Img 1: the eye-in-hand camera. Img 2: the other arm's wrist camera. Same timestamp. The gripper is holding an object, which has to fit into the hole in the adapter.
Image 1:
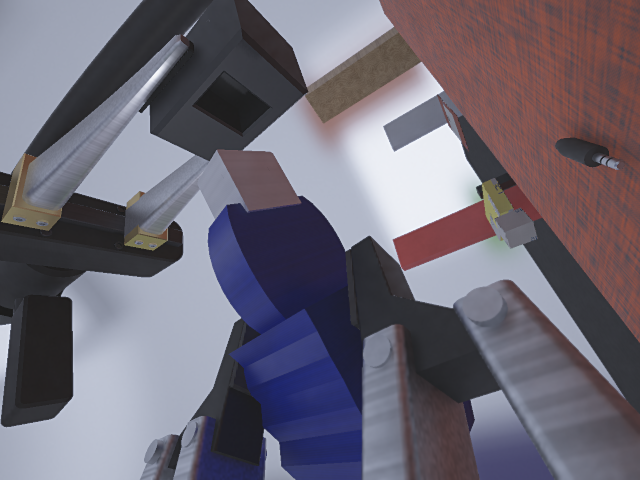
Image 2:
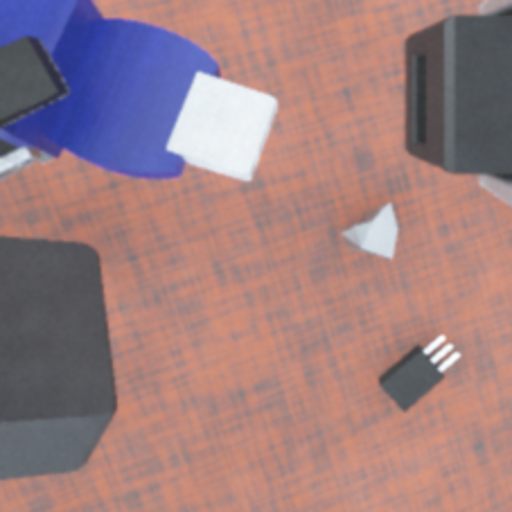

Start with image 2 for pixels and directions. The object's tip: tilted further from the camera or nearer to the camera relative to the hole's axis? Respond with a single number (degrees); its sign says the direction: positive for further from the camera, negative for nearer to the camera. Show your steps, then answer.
If it were straight, the object would be seen about 91° from end-on
It's seen about 94° from end-on
Its rear end leans 94 - 91 = 3° further from the camera, so its tip points nearer to the camera
Final answer: -3

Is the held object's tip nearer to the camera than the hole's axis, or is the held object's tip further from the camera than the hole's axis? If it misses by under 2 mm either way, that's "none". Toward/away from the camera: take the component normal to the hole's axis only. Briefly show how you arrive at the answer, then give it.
Image 2: tip at [263, 141], hole at [419, 99]
Image 1: tip at [234, 165], hole at [234, 107]
Let g be the gap along the axis, d the offset away from image 2's camera, and s the offset downward in image 2
s ≈ 9.2 mm
In image 2 it looks 34.8 mm out along the axis: 0.98 g + 0.19 d - 0.01 s = 34.8
In image 1 it looks -2.9 mm across the axis (right is positive): 0.72 d - 0.69 s = -2.9
Solving: g = 34.7 mm, d = 4.8 mm
Final answer: Further

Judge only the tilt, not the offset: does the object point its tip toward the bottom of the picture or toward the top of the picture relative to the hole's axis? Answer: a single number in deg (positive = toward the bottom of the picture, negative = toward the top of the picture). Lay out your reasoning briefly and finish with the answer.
Tip at [263, 141]
30 mm back along its center line: [128, 97]
If it were straight, that would be at [118, 143]
The difference has a component of 45.3 px toward the top of the picture
At about 4.64 px/mm, that's 45.3 / 4.64 = 9.8 mm
Its rear end leans asin(9.8 / 30) = 19° that way, so its tip points toward the bottom of the picture
Final answer: 19

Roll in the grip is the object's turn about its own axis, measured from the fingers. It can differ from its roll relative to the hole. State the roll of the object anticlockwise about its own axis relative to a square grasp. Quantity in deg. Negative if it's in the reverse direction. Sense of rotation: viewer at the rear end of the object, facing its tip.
13

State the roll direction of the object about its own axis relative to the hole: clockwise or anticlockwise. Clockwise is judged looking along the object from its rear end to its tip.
Anticlockwise

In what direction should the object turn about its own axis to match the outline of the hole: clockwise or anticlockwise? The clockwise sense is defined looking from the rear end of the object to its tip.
Clockwise
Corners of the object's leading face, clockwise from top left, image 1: [216, 149], [269, 151], [249, 178], [197, 180]
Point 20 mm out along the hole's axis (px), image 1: [243, 150]
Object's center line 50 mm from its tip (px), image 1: [326, 334]
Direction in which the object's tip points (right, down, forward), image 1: [-0.49, -0.85, 0.19]
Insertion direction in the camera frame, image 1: [-0.25, -0.87, 0.43]
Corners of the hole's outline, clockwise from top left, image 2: [413, 56], [425, 53], [425, 145], [413, 141]
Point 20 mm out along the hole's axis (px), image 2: [330, 99]
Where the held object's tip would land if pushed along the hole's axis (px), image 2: [415, 138]
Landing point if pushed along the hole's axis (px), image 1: [220, 82]
